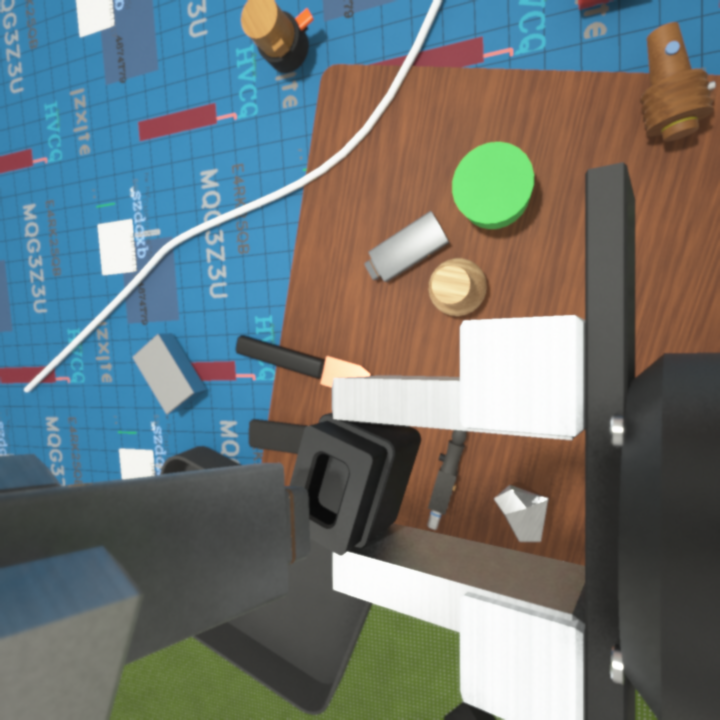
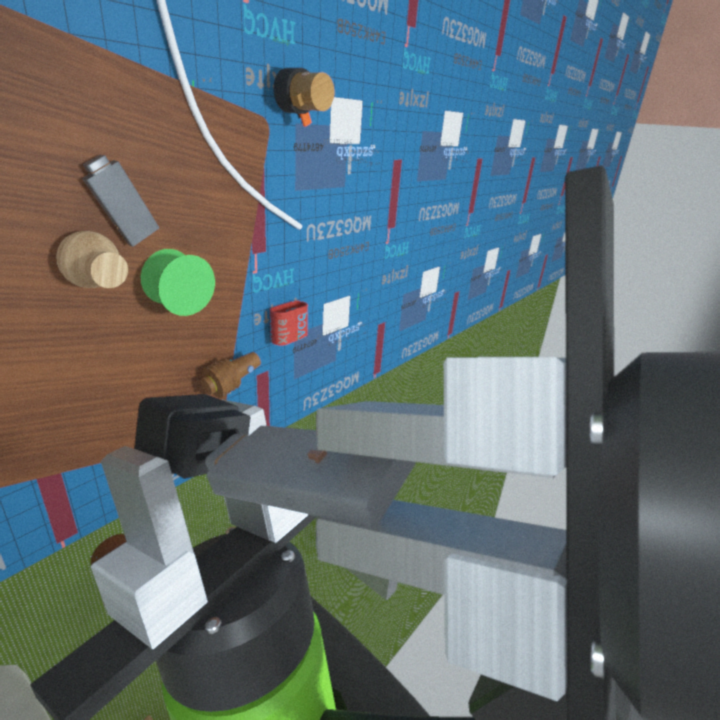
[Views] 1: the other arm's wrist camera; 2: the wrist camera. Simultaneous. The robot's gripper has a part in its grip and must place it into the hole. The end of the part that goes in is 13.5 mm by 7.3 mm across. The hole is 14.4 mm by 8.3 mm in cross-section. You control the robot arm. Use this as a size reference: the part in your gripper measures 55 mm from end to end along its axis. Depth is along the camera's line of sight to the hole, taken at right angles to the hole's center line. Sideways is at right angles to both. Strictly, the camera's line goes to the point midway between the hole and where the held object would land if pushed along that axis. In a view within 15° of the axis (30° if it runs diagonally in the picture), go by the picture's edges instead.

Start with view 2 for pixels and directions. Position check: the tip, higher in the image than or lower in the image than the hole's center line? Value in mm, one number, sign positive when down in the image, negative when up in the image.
2.0
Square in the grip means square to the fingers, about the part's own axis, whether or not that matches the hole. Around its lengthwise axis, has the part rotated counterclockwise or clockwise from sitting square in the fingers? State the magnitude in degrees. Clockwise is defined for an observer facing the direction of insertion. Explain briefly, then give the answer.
Across its tip, its midline runs from (220, 445) to (228, 465)
Square in the fingers, that would run from (224, 443) to (224, 467)
So it's rolled about 27° counterclockwise
=> Counterclockwise, 27 degrees
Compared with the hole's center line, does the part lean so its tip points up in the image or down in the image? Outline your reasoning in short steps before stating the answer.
Tip at (224, 455)
50 mm back along its center line: (374, 478)
If it were straight, that would be at (364, 521)
The difference has a component of 43.9 px up in the image
At about 4.5 px/mm, that's 43.9 / 4.5 = 9.8 mm
Its back end leans asin(9.8 / 50) = 11° that way, so its tip points down in the image
=> Down
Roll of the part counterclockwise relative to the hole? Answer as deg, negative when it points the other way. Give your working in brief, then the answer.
Across its tip, its midline runs from (220, 445) to (228, 465)
Matched to the hole, that would run from (224, 443) to (224, 467)
So it's rolled about 27° counterclockwise
=> 27
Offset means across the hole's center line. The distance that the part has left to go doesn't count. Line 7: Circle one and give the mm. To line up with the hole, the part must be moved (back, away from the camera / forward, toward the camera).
Back, away from the camera, 3.7 mm
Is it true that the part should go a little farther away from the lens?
Yes
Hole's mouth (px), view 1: (324, 490)
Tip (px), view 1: (296, 520)
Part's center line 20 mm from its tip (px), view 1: (209, 543)
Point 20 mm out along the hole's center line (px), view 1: (262, 521)
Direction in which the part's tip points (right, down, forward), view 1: [0.60, 0.09, 0.79]
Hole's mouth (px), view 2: (218, 445)
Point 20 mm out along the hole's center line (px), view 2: (263, 465)
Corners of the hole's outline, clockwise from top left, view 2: (199, 435), (238, 429), (235, 454), (196, 462)
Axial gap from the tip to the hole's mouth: 8.2 mm
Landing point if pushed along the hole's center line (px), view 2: (206, 447)
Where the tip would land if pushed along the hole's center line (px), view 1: (319, 507)
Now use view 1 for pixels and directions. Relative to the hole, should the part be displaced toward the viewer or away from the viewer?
Toward the viewer
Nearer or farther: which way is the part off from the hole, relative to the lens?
Farther
